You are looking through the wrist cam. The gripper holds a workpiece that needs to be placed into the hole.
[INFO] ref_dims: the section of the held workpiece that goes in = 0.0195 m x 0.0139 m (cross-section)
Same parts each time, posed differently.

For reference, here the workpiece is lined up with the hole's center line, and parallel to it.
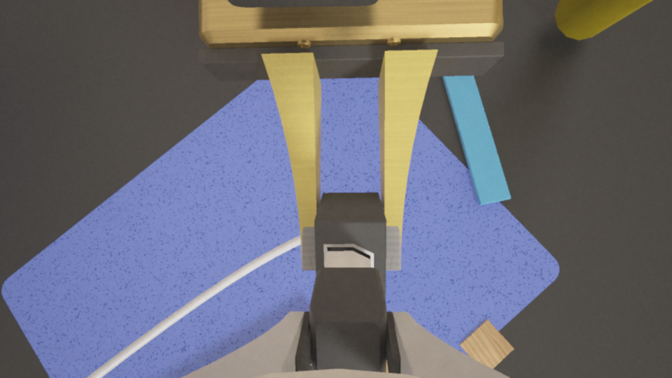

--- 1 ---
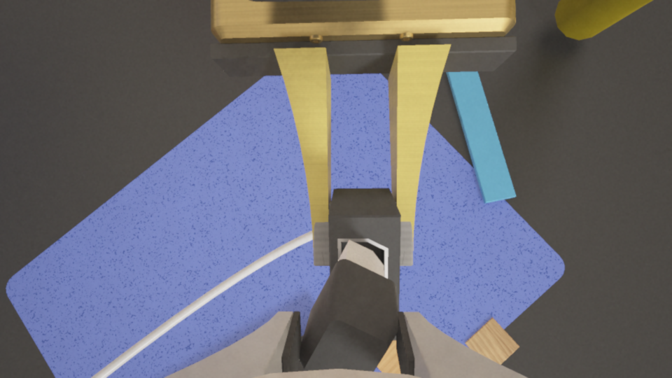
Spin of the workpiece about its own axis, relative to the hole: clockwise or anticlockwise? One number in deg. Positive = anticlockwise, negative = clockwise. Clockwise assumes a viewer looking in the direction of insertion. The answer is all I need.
-26.7
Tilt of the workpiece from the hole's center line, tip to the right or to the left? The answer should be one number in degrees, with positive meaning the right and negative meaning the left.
+4.1
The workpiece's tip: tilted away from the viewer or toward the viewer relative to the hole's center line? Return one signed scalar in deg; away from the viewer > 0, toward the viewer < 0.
-4.0
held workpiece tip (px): (355, 272)

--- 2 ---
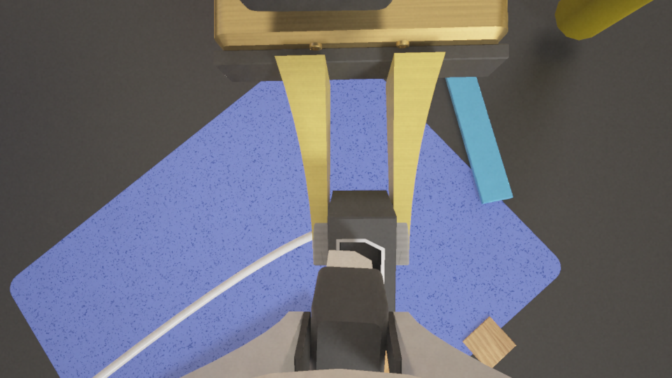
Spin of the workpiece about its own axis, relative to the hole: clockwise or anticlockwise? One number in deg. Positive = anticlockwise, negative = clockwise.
-3.2
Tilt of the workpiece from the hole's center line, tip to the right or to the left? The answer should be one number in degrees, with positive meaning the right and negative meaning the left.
0.0
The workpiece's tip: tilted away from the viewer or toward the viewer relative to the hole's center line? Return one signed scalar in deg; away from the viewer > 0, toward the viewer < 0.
0.0
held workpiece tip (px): (349, 278)

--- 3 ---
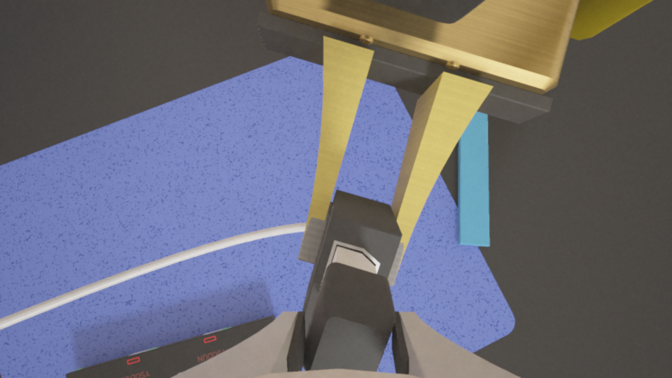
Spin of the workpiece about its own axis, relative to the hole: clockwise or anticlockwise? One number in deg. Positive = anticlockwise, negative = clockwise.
-1.1
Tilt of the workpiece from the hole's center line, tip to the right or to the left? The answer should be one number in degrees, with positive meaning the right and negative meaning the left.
+0.2
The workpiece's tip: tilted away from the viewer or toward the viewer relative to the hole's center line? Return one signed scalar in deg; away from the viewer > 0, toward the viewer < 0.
-1.0
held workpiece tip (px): (348, 278)

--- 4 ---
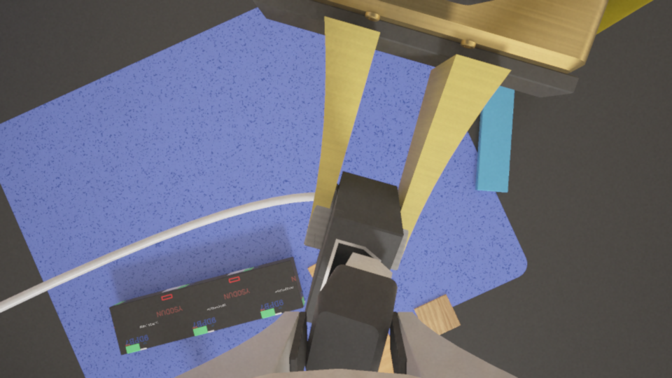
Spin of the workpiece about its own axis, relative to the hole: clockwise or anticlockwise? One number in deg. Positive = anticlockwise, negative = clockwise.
+4.6
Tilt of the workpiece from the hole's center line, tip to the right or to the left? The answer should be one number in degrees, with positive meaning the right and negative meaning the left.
+8.2
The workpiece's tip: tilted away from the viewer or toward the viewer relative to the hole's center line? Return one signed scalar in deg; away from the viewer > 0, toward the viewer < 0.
+14.5
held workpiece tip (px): (366, 285)

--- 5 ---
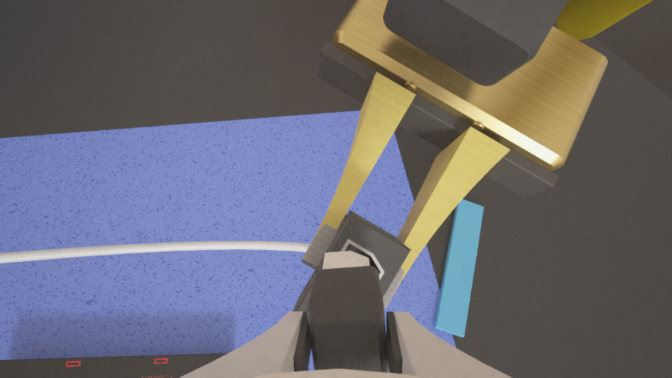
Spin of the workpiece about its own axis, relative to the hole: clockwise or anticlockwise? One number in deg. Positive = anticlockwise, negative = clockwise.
+35.6
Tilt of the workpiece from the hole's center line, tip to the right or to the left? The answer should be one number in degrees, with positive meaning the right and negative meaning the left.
+1.1
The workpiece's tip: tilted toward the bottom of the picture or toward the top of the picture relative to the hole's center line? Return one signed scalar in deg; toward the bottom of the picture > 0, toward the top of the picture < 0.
-13.3
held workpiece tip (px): (349, 278)
